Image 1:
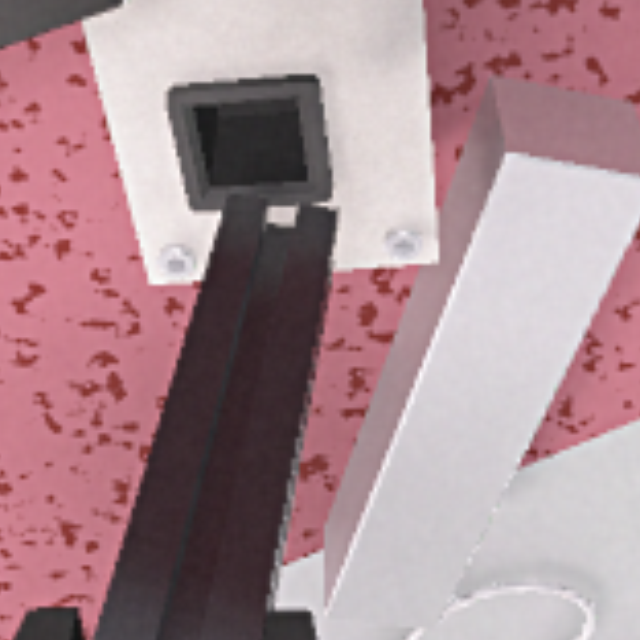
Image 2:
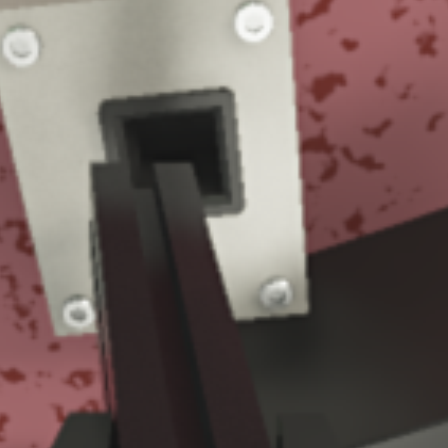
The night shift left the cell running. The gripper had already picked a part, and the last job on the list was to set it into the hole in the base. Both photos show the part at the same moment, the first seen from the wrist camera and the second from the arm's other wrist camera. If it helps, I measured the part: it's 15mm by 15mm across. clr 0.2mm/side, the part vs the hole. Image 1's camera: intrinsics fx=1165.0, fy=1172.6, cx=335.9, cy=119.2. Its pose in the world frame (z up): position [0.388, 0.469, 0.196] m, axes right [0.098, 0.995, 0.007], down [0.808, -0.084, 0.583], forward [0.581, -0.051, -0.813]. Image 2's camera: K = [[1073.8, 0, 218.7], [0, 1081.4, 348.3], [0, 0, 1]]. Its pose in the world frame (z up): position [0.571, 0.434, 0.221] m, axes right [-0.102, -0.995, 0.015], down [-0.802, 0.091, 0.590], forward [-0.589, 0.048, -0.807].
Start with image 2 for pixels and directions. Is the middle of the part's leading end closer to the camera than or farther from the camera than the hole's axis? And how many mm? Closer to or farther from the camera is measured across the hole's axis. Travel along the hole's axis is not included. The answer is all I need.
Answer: 1 mm closer
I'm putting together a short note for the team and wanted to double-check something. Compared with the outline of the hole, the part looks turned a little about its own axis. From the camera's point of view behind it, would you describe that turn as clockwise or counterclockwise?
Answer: Clockwise
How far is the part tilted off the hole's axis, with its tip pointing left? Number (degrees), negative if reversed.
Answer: 7
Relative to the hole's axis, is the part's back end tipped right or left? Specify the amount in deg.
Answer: 7 deg right
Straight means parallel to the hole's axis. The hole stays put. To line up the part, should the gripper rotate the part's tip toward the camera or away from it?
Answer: Rotate the tip 2° toward the camera.
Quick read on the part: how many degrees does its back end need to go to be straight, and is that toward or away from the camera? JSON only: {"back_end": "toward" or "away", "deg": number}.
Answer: {"back_end": "away", "deg": 2}
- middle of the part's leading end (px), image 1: (280, 242)
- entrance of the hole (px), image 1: (251, 149)
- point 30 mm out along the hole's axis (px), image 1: (239, 292)
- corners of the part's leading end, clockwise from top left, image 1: (228, 192), (339, 209), (330, 289), (225, 274)
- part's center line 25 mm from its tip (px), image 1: (247, 385)
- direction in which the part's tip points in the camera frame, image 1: [0.12, -0.59, 0.80]
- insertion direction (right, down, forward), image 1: [-0.01, -0.58, 0.81]
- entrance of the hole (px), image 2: (173, 161)
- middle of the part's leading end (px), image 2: (138, 207)
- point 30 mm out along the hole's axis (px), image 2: (169, 256)
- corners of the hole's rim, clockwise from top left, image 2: (121, 123), (214, 113), (224, 198), (134, 207)
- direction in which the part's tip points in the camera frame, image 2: [-0.14, -0.57, 0.81]
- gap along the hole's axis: 19 mm
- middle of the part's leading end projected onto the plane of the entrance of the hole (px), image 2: (144, 152)
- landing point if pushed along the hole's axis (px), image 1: (284, 158)
